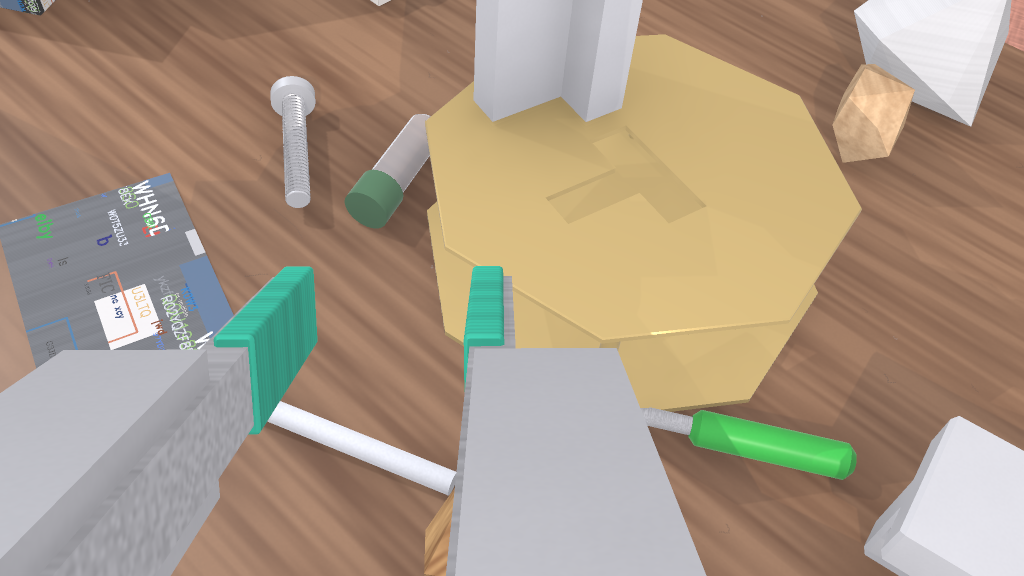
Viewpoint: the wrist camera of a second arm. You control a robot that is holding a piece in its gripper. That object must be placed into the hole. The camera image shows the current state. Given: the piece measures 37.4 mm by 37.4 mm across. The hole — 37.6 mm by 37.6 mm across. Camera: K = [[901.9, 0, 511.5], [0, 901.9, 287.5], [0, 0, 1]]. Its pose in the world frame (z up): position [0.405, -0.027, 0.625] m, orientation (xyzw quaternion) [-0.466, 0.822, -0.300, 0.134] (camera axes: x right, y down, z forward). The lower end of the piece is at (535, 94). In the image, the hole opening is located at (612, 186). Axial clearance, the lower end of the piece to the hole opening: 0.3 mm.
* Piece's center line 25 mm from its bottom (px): (542, 24)
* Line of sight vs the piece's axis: 51°
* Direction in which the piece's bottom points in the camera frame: [-0.06, 0.62, 0.78]
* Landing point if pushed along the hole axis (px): (535, 95)

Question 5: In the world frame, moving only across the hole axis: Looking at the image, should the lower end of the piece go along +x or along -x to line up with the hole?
-x

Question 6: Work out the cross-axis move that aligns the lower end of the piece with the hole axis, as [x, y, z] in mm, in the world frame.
[-43.0, 2.2, 0.0]

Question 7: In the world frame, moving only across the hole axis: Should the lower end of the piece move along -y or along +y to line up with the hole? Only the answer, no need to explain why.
+y

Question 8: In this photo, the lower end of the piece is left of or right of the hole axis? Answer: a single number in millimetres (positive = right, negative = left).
-26

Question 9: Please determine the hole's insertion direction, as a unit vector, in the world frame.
[0.00, 0.00, -1.00]

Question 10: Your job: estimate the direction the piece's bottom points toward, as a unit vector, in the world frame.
[-0.01, 0.00, -1.00]

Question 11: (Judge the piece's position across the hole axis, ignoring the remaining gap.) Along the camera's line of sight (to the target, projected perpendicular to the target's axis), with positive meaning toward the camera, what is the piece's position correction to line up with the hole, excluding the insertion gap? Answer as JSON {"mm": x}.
{"mm": 34}

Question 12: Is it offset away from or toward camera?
Away
